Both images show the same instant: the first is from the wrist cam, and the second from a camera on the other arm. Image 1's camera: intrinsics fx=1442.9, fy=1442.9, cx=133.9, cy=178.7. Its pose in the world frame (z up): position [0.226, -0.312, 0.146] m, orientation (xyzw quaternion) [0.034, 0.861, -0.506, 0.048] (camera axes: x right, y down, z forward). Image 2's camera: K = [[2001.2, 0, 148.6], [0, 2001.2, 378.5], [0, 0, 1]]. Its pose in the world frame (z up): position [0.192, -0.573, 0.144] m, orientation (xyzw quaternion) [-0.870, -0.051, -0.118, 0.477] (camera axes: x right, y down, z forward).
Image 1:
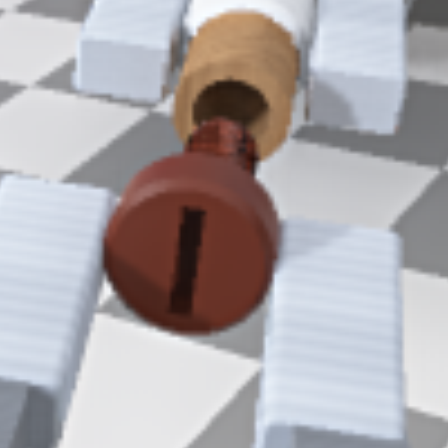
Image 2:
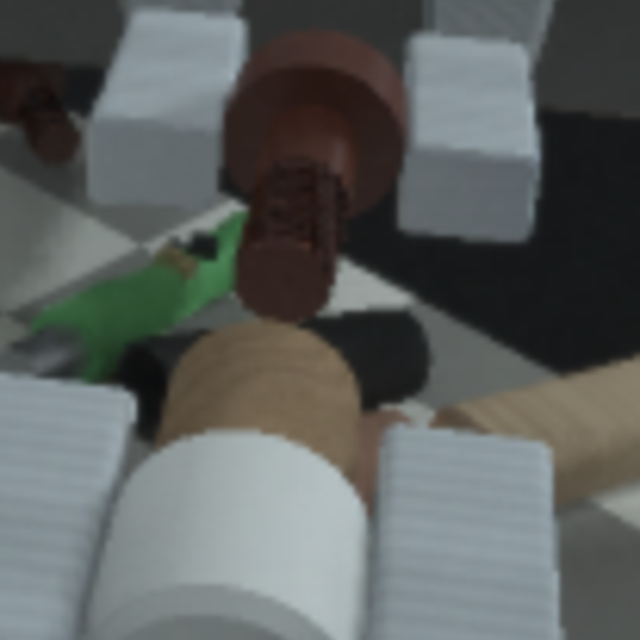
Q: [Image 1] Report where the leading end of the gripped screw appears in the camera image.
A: (222, 153)
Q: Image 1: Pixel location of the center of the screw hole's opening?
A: (231, 115)
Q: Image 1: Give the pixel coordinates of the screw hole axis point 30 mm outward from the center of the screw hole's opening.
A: (202, 253)
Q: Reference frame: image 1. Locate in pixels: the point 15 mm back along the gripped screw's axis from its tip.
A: (203, 209)
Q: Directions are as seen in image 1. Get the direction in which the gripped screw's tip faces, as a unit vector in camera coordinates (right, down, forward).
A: [0.17, -0.37, 0.91]
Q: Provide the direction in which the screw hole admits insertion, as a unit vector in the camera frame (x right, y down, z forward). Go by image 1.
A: [0.15, -0.47, 0.87]
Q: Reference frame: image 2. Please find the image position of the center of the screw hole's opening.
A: (264, 403)
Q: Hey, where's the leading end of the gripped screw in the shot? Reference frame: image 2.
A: (281, 284)
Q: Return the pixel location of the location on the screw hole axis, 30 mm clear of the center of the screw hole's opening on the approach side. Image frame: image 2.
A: (296, 209)
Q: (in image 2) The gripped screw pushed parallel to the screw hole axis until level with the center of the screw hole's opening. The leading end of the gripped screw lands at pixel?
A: (266, 377)
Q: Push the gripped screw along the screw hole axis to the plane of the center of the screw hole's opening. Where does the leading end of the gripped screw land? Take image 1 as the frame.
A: (233, 98)
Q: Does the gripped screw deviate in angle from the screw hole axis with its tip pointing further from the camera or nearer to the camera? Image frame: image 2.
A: further
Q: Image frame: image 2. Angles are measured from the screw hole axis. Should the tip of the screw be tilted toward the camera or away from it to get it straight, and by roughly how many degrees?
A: Toward the camera, 6°
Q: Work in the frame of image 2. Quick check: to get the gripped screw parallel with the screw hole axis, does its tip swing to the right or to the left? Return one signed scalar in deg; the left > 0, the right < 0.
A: -1
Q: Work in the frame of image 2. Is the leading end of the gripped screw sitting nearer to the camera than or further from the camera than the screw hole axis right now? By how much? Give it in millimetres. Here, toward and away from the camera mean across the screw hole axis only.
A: 2.1 mm nearer
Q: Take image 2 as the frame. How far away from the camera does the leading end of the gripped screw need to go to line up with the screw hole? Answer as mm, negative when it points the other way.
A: +2.1
